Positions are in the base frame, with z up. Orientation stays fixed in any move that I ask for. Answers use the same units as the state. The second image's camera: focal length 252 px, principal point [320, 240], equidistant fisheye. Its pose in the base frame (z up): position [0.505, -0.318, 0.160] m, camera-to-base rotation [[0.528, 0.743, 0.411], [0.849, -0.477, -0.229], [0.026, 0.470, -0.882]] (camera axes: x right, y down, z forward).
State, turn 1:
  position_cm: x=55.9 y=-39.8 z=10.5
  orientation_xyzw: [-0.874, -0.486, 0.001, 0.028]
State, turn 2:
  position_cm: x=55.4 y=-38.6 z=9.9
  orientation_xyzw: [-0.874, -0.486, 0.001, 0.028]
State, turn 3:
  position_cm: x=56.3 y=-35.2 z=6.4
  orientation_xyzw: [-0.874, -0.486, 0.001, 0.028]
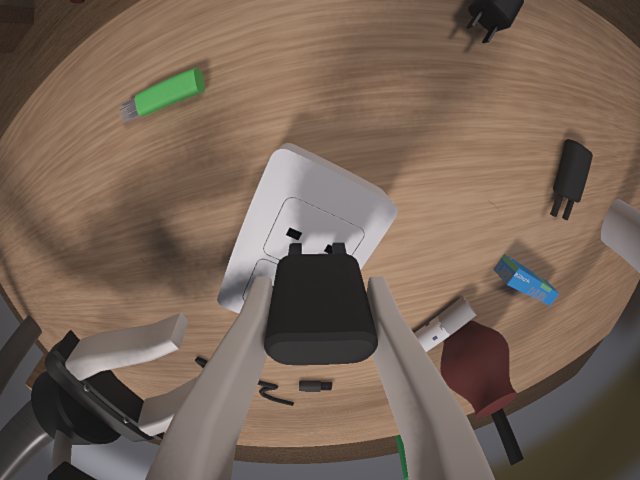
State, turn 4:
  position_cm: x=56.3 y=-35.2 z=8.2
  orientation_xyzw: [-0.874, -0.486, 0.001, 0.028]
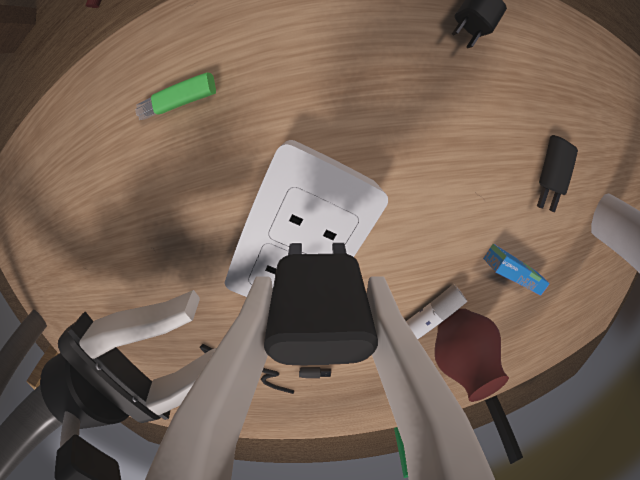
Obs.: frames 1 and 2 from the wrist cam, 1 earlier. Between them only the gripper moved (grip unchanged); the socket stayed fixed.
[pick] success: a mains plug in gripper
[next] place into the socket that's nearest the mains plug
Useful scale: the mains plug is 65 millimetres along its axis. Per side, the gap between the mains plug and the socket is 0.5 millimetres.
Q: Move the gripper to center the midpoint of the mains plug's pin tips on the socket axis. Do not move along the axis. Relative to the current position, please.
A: x=-0.2 y=-0.1 z=0.0
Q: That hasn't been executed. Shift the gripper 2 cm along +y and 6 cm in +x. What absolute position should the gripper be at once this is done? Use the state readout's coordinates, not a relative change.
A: x=62.3 y=-33.2 z=8.2
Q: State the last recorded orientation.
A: [-0.874, -0.486, 0.001, 0.028]
